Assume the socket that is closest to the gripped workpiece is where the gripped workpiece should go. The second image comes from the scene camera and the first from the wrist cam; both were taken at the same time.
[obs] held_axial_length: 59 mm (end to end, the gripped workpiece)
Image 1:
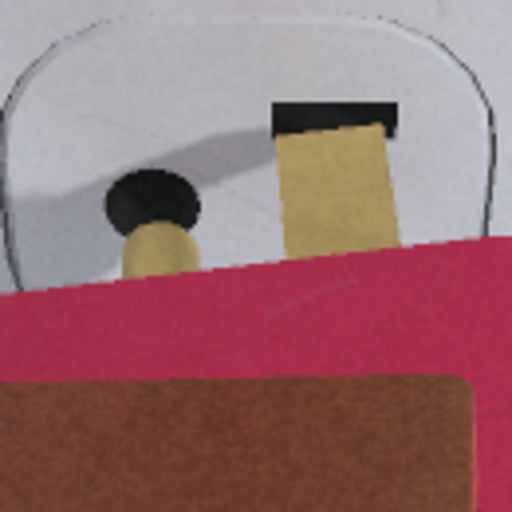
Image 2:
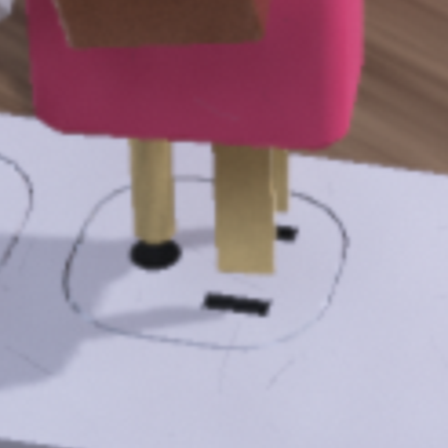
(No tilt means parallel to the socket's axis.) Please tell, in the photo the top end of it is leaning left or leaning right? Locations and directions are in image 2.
right

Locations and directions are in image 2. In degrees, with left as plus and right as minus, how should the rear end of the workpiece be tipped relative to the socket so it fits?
+2°

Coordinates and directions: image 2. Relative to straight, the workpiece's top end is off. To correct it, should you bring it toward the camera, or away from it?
toward

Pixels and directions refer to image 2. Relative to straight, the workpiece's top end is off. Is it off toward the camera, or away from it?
away

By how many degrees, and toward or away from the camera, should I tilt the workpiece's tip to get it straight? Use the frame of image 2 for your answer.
8 degrees, away from the camera.

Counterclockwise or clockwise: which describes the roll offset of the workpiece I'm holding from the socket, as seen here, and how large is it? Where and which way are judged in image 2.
Counterclockwise, 7°.
